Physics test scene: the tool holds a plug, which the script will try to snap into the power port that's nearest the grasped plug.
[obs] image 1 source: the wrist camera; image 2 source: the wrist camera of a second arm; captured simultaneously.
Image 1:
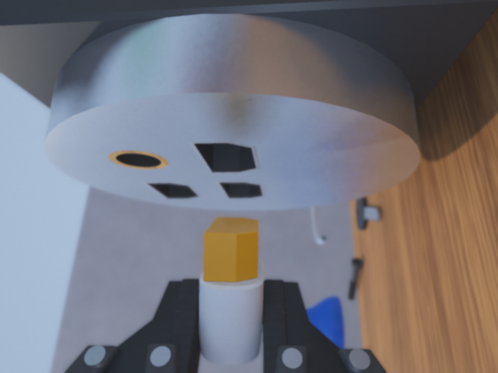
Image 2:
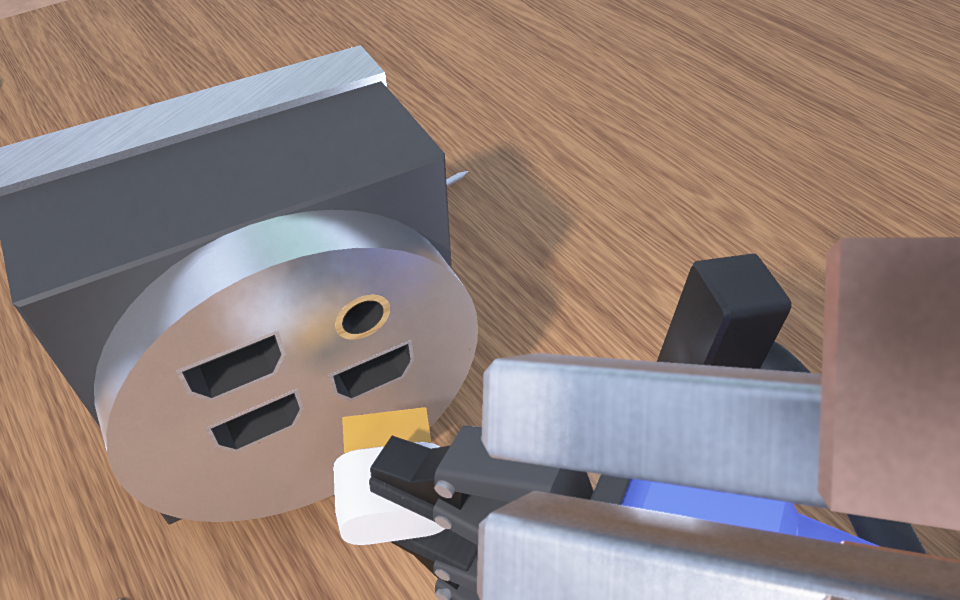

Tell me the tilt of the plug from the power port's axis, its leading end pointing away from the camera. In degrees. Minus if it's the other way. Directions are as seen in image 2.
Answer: 6

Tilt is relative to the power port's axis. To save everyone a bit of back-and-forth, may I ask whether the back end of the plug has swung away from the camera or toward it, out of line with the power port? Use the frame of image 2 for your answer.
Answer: Toward

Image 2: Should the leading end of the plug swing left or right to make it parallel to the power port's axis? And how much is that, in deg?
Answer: left, 19°

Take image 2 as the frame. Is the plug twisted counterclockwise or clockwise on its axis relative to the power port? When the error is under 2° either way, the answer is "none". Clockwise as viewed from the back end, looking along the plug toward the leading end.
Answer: clockwise

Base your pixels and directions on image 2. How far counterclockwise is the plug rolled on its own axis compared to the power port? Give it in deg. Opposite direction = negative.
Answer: -4

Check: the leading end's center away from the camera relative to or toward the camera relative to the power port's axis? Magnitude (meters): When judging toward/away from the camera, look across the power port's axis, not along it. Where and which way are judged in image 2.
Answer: away, 0.001 m

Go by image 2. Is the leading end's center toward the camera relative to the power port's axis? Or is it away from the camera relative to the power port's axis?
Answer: away
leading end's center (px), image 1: (234, 224)
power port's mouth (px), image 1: (228, 159)
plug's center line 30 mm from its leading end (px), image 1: (233, 327)
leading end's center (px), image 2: (385, 425)
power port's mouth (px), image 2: (374, 373)
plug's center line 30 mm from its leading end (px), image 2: (395, 517)
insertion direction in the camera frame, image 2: [-0.49, -0.64, 0.59]
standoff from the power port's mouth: 0.018 m
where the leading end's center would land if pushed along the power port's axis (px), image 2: (361, 382)
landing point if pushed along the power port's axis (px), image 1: (236, 164)

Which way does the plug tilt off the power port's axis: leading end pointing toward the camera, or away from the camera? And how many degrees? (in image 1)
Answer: toward, 20°
